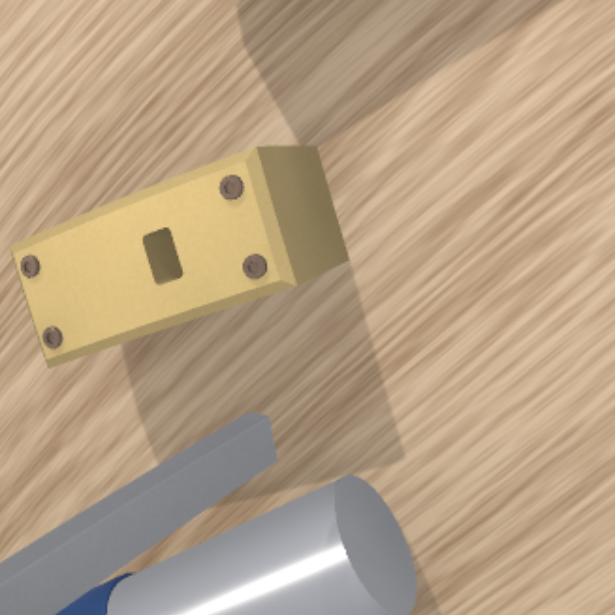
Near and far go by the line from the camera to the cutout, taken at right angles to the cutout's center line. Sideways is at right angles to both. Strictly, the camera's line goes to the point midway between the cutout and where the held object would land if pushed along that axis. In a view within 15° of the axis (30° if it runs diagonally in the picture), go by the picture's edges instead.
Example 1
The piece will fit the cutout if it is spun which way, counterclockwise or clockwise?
counterclockwise

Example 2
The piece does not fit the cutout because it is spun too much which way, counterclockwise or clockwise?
clockwise

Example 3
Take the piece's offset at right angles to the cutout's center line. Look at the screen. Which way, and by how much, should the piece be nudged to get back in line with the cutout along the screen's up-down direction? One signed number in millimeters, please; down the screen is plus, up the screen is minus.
-35 mm

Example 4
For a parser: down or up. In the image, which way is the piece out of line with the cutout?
down

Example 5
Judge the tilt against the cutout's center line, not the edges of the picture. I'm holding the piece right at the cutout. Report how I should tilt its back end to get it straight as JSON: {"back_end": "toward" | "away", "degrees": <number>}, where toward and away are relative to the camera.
{"back_end": "toward", "degrees": 22}

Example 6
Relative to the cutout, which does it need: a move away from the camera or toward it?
away

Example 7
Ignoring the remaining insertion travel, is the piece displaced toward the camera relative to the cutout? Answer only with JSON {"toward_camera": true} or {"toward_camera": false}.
{"toward_camera": true}

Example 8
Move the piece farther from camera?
Yes
